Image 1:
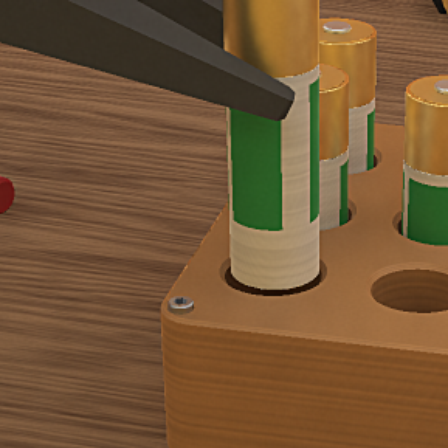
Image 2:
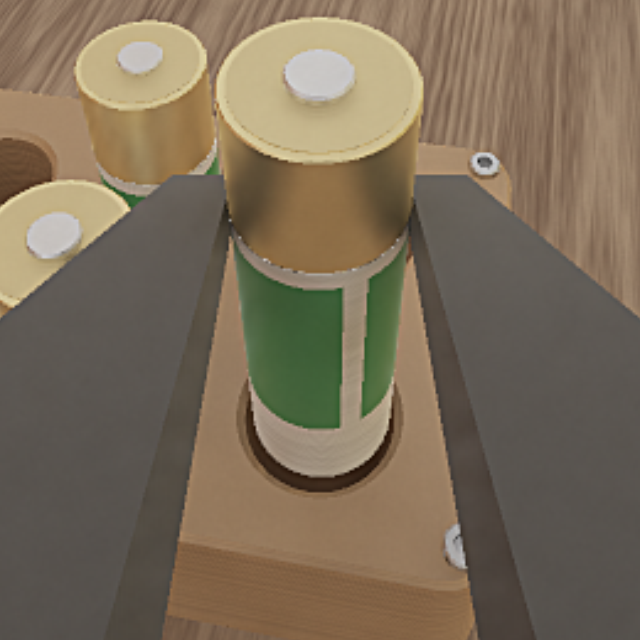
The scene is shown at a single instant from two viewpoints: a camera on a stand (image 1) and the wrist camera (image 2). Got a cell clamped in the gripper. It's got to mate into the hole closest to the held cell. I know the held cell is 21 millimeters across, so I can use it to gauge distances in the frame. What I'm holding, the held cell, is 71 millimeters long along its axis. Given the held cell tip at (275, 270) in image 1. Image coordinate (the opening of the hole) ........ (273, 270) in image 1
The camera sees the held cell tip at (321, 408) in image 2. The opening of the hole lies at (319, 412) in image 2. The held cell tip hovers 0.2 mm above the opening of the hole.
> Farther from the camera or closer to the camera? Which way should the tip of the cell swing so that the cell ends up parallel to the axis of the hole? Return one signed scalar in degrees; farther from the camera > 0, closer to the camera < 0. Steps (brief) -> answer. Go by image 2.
Tip at (321, 408)
50 mm back along its center line: (319, 206)
If it were straight, that would be at (322, 204)
The difference has a component of 1.9 px closer to the camera
At about 6.83 px/mm, that's 1.9 / 6.83 = 0.3 mm
Its upper end leans asin(0.3 / 50) = 0° that way
So: 0
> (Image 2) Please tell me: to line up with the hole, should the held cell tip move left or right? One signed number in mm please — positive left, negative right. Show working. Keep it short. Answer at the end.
Tip at (321, 408), hole at (319, 412)
Gap along the axis ≈ 0.2 mm
Pushed straight in, it lands at (321, 409)
Its miss has a component of 1.8 px right
Scale that way ≈ 6.48 px/mm
Offset = 1.8 / 6.48 = 0.3 mm
So: +0.3
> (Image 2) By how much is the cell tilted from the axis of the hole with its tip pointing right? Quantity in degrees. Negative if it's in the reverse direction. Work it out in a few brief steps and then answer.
Tip at (321, 408)
50 mm back along its center line: (319, 206)
If it were straight, that would be at (322, 204)
The difference has a component of 2.3 px left
At about 8.64 px/mm, that's 2.3 / 8.64 = 0.3 mm
Its upper end leans asin(0.3 / 50) = 0° that way
So: 0
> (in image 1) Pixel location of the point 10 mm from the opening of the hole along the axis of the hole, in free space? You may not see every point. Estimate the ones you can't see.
(272, 232)
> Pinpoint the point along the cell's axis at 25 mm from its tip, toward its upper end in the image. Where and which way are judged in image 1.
(273, 173)
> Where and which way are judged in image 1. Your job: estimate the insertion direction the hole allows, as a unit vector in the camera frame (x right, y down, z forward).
[-0.04, 0.86, 0.51]
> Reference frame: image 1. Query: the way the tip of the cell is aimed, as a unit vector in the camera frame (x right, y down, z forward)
[-0.03, 0.86, 0.51]
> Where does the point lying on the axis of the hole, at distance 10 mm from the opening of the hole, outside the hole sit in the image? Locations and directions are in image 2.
(319, 380)
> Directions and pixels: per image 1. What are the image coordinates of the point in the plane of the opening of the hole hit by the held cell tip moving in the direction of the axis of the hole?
(275, 271)
